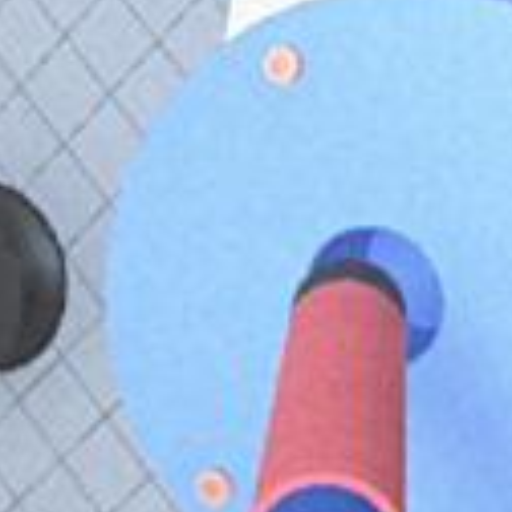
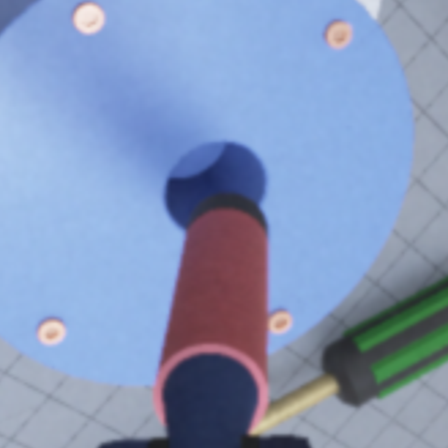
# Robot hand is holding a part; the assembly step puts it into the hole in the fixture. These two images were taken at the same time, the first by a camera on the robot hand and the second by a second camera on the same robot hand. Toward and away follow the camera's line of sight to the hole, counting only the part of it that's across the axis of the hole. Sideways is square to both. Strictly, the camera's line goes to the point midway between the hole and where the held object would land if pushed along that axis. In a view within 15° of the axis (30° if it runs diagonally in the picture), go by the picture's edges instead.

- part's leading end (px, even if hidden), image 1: (349, 309)
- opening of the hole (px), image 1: (371, 300)
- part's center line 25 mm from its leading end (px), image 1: (341, 385)
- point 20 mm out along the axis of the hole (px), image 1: (319, 331)
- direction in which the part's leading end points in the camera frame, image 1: [-0.02, -0.27, 0.96]
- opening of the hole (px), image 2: (216, 190)
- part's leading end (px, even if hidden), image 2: (228, 229)
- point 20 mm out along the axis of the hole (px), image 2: (246, 238)
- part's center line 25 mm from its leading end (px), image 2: (222, 283)
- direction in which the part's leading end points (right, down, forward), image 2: [-0.02, -0.27, 0.96]
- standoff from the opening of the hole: 13.1 mm
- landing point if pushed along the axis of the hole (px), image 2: (209, 198)
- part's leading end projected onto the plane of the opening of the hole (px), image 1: (381, 290)
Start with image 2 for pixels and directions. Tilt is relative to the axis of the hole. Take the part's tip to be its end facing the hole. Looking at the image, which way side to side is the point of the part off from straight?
Right
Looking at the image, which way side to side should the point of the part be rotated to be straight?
Left
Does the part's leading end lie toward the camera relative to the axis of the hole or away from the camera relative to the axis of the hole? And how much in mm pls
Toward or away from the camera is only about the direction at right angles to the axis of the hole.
away, 0.7 mm
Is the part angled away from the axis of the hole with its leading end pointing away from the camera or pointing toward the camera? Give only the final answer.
away
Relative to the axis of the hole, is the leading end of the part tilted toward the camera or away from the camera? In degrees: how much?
away, 16.6°
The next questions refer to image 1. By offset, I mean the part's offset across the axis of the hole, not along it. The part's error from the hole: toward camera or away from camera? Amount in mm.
Toward camera, 2.2 mm.
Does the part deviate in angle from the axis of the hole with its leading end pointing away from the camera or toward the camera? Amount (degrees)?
away, 11.2°
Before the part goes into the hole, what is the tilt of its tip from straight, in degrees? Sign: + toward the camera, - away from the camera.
-11.2°
